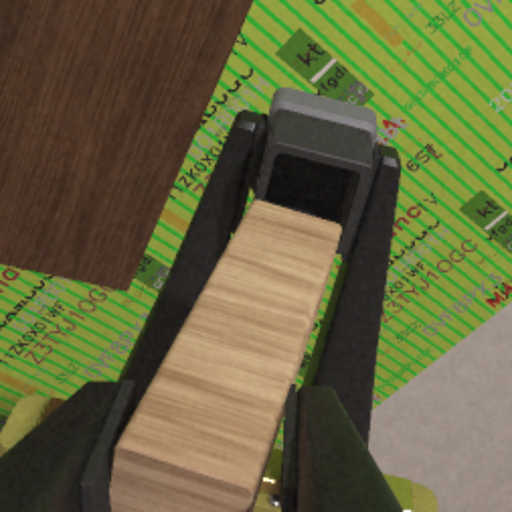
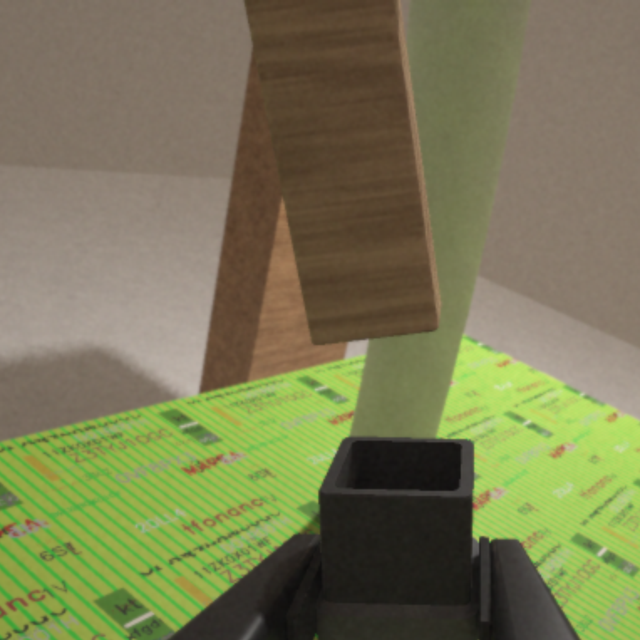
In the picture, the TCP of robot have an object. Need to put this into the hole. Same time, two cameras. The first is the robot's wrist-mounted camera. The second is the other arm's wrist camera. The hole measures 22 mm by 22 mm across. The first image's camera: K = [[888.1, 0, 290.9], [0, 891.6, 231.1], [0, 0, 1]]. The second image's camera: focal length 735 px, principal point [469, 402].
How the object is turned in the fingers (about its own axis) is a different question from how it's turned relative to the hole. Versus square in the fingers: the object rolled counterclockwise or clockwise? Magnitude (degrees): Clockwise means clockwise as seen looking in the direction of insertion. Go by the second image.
11 deg clockwise
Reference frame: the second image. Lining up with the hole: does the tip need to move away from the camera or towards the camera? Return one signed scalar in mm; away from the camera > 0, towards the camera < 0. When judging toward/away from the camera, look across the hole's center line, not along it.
-0.6
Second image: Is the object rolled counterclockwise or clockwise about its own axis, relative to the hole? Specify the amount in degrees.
1 deg counterclockwise
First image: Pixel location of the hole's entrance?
[308, 200]
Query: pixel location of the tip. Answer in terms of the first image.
[287, 250]
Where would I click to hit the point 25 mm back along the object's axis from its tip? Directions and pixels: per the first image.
[262, 309]
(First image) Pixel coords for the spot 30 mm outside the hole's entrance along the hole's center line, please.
[302, 262]
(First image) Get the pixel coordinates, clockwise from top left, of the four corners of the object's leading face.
[252, 197], [343, 224], [321, 301], [235, 275]
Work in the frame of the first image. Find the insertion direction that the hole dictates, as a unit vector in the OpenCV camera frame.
[0.07, -0.50, 0.87]
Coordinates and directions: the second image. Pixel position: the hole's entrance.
[402, 463]
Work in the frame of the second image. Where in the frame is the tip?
[381, 324]
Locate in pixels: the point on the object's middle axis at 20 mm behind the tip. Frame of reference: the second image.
[361, 207]
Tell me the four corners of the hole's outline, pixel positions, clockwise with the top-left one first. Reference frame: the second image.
[353, 440], [462, 442], [459, 491], [332, 488]
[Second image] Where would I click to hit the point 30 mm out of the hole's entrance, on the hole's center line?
[400, 305]
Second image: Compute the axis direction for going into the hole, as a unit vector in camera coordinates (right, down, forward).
[-0.02, 0.94, 0.33]
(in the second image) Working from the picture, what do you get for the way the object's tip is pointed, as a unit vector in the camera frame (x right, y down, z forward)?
[0.12, 0.94, 0.33]
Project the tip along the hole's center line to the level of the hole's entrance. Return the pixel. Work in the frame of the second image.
[383, 462]
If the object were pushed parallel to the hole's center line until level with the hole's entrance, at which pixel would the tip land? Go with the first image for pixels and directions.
[295, 196]
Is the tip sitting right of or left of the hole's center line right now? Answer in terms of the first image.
left
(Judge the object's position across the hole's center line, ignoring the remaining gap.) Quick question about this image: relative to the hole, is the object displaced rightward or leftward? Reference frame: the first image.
It's displaced leftward.
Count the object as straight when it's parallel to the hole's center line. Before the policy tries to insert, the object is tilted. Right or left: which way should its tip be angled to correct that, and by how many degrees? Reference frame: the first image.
Left, 8 degrees
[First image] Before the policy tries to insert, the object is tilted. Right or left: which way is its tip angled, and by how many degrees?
Right, 8 degrees
